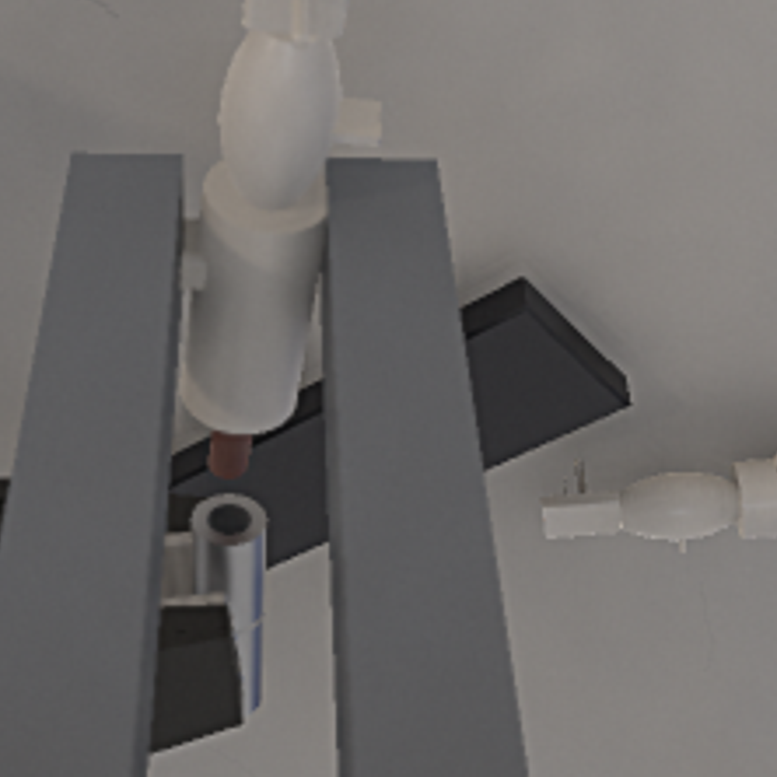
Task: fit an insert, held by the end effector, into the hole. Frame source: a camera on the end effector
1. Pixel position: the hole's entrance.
(229, 519)

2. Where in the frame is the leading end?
(227, 465)

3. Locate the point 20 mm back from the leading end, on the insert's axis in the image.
(250, 307)

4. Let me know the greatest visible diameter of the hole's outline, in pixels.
45 px

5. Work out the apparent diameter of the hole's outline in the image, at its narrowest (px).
31 px

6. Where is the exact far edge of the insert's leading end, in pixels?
(228, 450)

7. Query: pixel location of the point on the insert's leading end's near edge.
(227, 479)

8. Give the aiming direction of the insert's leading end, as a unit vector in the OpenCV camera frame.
[-0.10, 0.77, 0.63]

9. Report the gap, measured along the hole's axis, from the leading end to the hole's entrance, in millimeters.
4.2 mm

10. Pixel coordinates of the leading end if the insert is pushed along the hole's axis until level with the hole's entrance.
(227, 499)

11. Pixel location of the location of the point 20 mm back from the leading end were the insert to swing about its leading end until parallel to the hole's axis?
(229, 288)

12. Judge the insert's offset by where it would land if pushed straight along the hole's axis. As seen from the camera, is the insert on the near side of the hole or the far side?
far

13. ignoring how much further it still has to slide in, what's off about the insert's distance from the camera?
it's too far

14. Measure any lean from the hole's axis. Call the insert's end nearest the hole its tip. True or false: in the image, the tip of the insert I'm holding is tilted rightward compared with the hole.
False

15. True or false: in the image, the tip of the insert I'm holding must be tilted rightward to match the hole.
True

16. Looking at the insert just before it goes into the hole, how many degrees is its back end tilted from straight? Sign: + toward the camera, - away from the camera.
+7°
